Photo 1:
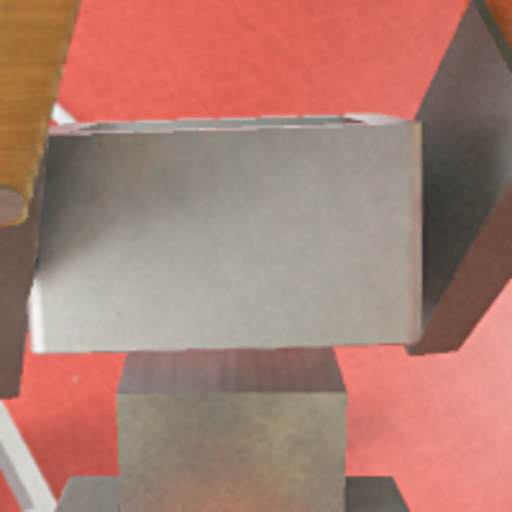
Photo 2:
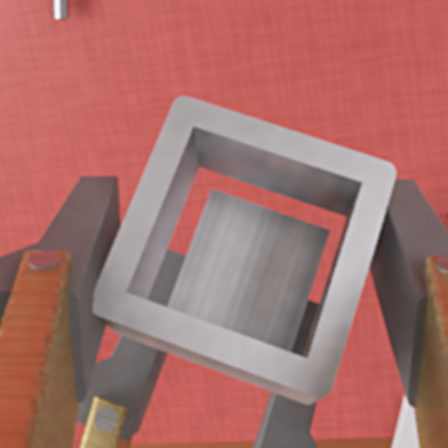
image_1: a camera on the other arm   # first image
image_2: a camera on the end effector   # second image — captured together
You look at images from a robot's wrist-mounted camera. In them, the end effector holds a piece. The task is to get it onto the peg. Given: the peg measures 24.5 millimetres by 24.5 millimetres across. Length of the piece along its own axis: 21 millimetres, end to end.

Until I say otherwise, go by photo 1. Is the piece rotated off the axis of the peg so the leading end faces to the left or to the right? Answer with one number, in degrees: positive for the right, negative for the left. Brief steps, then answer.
Leading end at (224, 314)
20 mm back along its center line: (219, 134)
If it were straight, that would be at (224, 135)
The difference has a component of 4.4 px to the left
At about 9.18 px/mm, that's 4.4 / 9.18 = 0.5 mm
Its tail end leans asin(0.5 / 20) = 1° that way, so its leading end points to the right
Answer: 1
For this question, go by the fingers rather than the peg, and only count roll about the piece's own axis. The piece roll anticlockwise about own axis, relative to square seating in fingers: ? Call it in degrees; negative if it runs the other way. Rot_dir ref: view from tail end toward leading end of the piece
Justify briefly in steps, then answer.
Across its leading end, its midline runs from (53, 319) to (396, 309)
Square in the fingers, that would run from (55, 329) to (380, 300)
So it's rolled about 19° clockwise
Answer: -19
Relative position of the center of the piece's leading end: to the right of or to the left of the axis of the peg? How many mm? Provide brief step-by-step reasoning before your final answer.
Leading end at (224, 314), peg at (230, 360)
Gap along the axis ≈ 5.5 mm
Pushed straight on, it lands at (224, 360)
Its miss has a component of 6.2 px to the left
Scale that way ≈ 8.68 px/mm
Offset = 6.2 / 8.68 = 0.7 mm
Answer: 0.7 mm left
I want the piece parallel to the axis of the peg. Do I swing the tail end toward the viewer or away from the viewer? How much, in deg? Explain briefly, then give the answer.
If it were straight, the piece would be seen about 75° from end-on
It's seen about 80° from end-on
Its tail end leans 80 - 75 = 5° away from the viewer, so its leading end points toward the viewer
Answer: 5 degrees toward
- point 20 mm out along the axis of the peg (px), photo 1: (230, 185)
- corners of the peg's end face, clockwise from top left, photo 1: (132, 332), (328, 331), (347, 393), (116, 393)
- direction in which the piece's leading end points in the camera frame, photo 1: [0.03, 0.97, 0.26]
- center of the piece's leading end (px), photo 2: (246, 264)
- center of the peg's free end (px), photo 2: (249, 268)
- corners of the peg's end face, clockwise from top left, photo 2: (211, 188), (330, 230), (290, 354), (166, 308)
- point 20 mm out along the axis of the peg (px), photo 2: (251, 252)
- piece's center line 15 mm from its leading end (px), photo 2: (247, 245)
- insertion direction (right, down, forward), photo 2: [0.01, 0.30, 0.95]
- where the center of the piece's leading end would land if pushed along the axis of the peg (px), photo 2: (245, 268)
